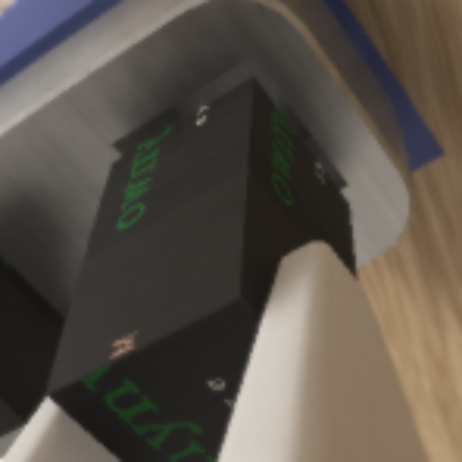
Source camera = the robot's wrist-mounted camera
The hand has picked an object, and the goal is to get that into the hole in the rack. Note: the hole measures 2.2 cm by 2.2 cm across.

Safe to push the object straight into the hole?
Yes. It's lined up and straight, so slide it straight in.
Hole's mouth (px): [231, 164]
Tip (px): [231, 182]
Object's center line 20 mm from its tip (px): [222, 284]
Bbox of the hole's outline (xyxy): [111, 56, 349, 259]
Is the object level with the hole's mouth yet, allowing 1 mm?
No
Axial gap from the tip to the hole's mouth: 5 mm
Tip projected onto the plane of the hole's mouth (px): [233, 163]
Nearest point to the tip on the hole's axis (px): [229, 183]
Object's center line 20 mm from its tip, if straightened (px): [222, 284]
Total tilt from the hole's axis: 0°
